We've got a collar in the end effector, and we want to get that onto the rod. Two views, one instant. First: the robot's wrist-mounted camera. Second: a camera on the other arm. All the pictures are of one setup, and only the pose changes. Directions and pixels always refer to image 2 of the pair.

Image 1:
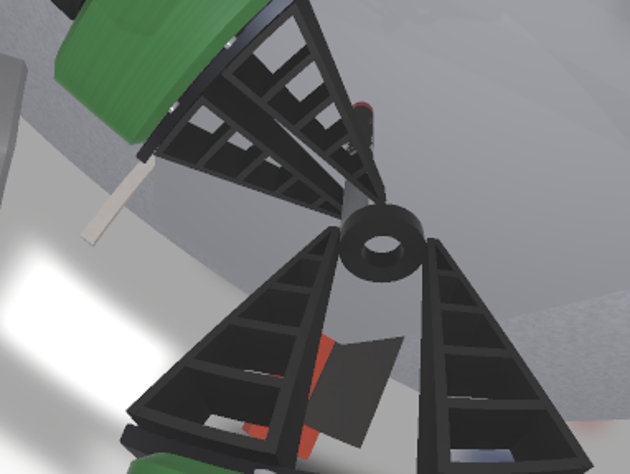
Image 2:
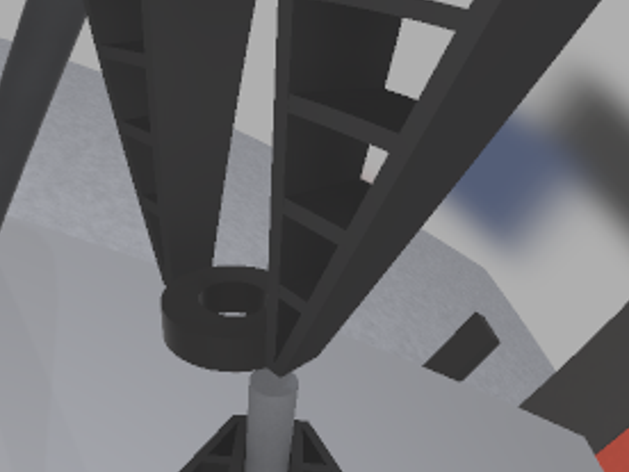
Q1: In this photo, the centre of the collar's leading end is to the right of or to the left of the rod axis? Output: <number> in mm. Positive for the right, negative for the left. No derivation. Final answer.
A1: -10.1

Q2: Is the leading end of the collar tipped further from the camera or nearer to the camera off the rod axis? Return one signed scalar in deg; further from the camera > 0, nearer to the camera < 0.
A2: +1

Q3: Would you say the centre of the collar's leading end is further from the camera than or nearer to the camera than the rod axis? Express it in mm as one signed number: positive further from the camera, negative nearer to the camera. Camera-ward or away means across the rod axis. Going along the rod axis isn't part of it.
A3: +5.6

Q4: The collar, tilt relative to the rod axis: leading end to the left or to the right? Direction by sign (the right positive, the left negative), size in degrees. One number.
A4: 0
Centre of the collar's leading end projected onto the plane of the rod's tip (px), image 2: [232, 364]

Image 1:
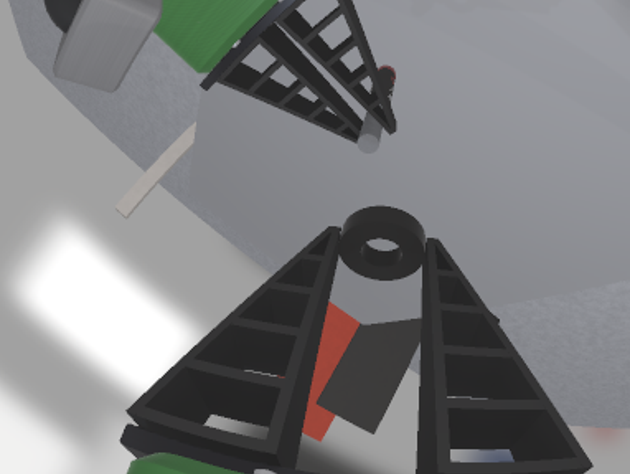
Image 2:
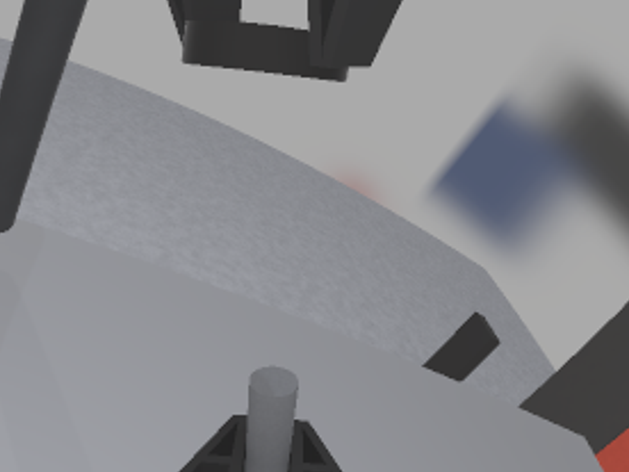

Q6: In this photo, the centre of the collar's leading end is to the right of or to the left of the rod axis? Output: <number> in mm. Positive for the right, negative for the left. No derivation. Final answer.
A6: -6.7

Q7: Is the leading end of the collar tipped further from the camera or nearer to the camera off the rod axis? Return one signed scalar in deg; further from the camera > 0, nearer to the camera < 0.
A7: -3

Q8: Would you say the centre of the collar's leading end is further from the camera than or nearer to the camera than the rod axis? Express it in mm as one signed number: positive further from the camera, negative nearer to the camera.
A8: +12.7

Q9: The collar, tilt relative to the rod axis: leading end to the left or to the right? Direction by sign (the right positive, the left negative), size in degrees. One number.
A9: -4
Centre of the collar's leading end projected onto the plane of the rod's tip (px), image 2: [248, 348]
